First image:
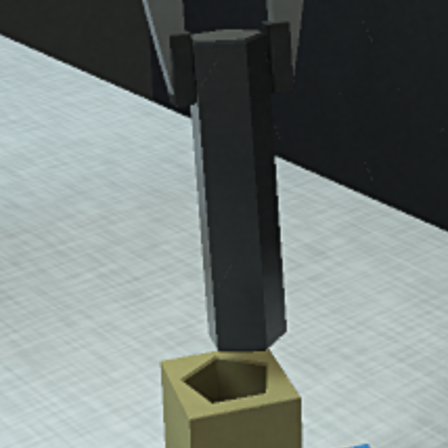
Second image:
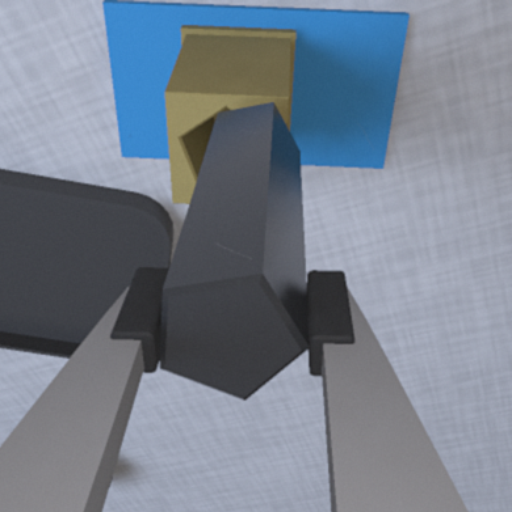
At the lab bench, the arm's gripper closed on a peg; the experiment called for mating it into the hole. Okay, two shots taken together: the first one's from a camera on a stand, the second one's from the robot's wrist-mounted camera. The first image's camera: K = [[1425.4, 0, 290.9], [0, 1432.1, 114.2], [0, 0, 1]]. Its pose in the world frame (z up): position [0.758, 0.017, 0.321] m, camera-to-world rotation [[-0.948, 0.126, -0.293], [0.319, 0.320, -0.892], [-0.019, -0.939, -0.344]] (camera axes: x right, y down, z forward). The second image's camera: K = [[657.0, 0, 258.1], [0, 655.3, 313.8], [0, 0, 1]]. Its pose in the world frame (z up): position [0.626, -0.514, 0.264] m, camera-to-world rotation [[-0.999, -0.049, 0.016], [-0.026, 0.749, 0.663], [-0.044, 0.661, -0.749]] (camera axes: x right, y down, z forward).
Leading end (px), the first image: [246, 340]
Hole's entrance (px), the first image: [229, 378]
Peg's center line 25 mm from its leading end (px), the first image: [241, 273]
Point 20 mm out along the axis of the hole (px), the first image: [227, 327]
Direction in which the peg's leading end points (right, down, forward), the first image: [0.06, 0.98, 0.21]
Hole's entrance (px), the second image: [227, 154]
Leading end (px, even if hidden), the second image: [253, 143]
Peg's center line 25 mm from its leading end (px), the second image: [250, 171]
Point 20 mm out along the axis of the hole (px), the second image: [222, 184]
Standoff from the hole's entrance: 8.6 mm
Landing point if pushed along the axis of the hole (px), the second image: [255, 131]
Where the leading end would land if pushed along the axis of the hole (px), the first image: [247, 362]
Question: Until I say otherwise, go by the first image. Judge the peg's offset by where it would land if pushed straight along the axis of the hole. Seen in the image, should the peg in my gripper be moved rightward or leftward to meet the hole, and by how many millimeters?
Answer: Leftward, 6.7 mm
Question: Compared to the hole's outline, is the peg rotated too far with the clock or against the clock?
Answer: with
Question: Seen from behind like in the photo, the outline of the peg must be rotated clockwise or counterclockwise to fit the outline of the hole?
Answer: counterclockwise
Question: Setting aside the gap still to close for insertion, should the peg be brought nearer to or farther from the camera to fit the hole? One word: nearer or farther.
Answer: nearer
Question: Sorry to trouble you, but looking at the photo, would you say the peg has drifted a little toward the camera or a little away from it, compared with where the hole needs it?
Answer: away
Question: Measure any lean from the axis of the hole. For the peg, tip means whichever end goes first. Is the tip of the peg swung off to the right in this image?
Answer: Yes.
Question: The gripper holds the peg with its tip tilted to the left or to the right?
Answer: The tip is tilted to the right.
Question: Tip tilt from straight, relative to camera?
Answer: 8° toward the camera.
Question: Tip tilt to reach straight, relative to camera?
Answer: 8° away from the camera.
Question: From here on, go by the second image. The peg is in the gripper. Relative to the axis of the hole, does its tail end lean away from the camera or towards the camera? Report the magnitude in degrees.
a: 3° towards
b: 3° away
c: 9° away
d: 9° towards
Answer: d
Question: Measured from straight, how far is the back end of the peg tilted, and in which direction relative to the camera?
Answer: 9°, toward the camera
